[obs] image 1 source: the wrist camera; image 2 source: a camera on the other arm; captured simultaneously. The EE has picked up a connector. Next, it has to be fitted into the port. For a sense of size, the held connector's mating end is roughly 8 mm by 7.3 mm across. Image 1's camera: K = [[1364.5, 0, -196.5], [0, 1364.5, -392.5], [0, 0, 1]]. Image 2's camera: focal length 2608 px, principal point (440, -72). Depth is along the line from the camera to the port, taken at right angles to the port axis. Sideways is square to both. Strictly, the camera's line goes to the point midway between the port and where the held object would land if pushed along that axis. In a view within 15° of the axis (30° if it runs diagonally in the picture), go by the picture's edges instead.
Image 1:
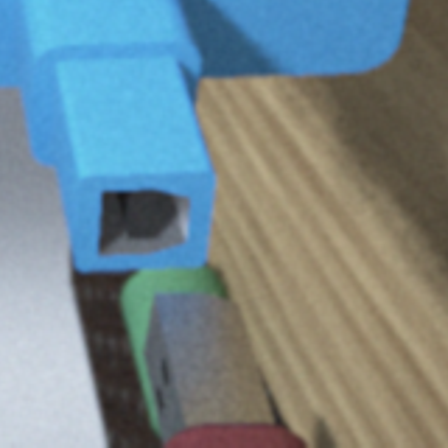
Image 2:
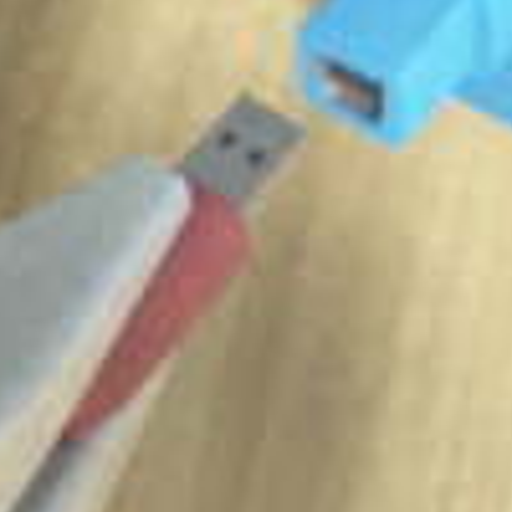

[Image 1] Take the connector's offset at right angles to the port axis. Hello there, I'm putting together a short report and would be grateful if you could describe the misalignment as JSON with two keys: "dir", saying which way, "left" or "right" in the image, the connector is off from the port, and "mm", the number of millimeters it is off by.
{"dir": "right", "mm": 1.7}
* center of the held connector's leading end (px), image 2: (277, 131)
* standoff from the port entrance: 0.64 cm
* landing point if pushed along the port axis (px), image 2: (314, 88)
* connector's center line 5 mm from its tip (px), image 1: (205, 378)

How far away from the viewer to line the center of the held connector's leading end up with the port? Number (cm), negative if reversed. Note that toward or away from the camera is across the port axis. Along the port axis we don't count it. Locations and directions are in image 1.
-0.50
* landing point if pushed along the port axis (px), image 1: (172, 254)
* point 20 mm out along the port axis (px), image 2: (228, 230)
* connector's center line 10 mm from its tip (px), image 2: (216, 199)
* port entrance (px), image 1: (143, 222)
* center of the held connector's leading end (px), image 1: (190, 321)
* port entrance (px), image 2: (349, 90)

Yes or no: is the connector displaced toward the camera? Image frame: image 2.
No
